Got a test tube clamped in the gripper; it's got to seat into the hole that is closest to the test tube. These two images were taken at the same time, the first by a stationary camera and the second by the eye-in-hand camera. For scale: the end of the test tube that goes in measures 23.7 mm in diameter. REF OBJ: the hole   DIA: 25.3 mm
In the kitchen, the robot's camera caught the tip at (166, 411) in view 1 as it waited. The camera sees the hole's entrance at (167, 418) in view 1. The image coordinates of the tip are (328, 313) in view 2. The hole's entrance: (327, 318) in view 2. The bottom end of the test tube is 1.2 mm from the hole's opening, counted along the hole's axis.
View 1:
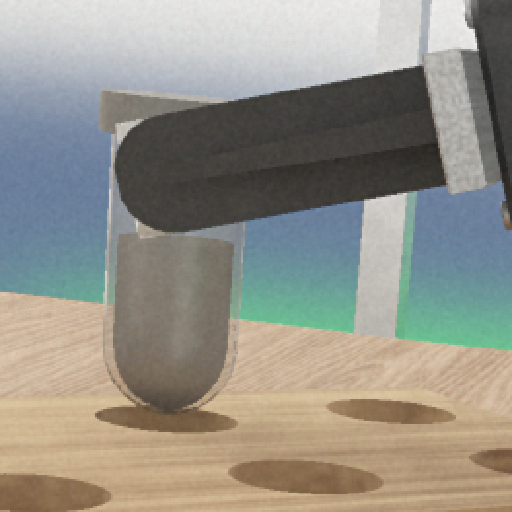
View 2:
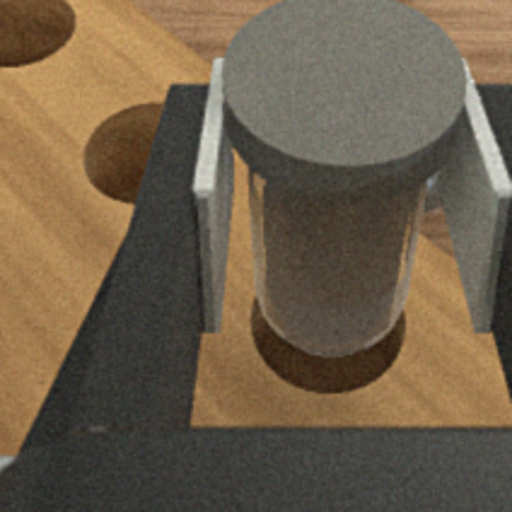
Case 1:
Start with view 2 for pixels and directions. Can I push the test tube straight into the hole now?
Yes. It's lined up and straight, so guide it straight in.
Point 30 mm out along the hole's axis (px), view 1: (176, 252)
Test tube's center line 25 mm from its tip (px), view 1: (174, 273)
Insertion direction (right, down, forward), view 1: [-0.10, 0.97, 0.22]
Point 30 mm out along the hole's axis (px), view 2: (334, 209)
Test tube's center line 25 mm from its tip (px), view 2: (334, 223)
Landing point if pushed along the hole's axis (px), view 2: (328, 317)
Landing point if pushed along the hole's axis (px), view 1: (166, 418)
